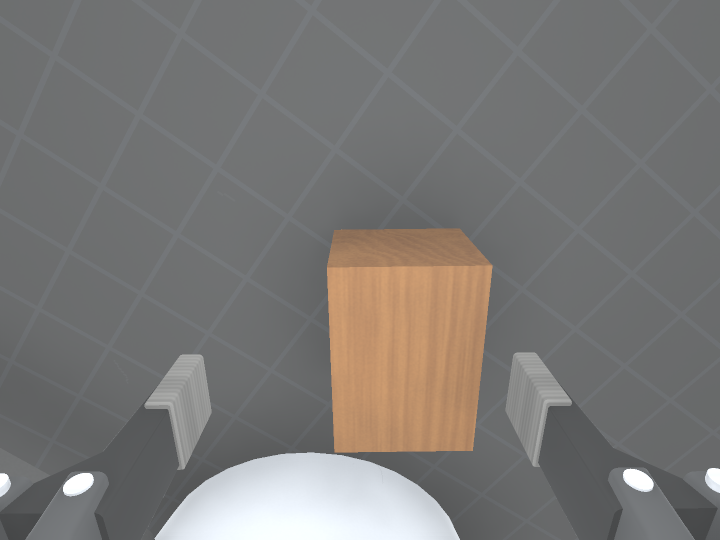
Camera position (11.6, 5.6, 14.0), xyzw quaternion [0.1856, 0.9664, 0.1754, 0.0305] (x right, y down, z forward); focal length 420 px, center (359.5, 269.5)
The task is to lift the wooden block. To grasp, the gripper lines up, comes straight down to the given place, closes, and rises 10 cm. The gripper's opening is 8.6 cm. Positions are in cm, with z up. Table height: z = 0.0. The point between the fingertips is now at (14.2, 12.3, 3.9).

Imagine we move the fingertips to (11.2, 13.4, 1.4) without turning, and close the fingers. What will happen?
It's held firmly, and lifts cleanly.
